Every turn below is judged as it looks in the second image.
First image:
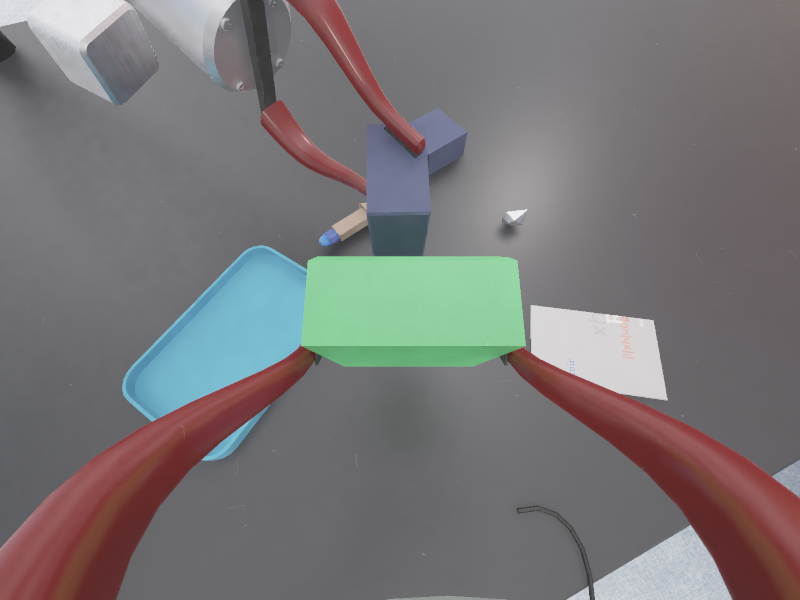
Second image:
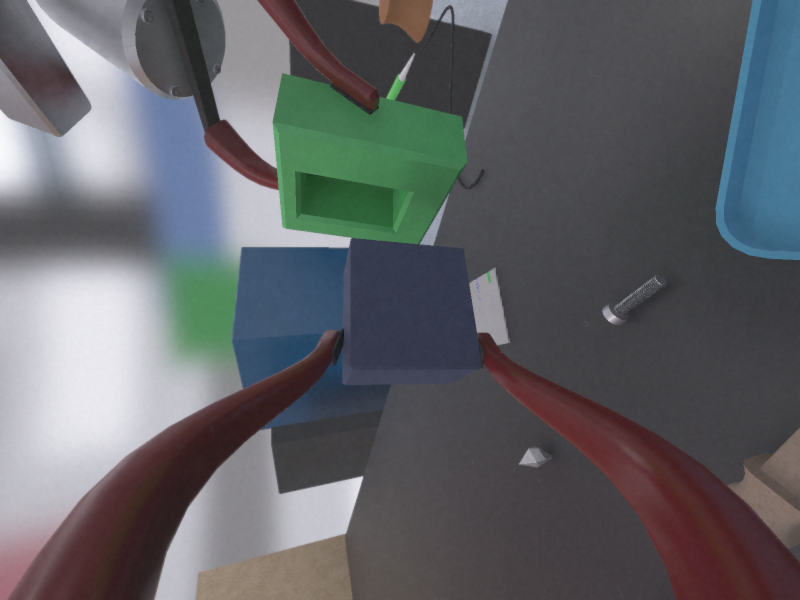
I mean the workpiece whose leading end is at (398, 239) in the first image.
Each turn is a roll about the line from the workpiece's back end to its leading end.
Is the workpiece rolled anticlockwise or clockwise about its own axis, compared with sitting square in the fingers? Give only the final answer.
Clockwise
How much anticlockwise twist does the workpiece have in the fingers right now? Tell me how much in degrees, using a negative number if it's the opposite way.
-14
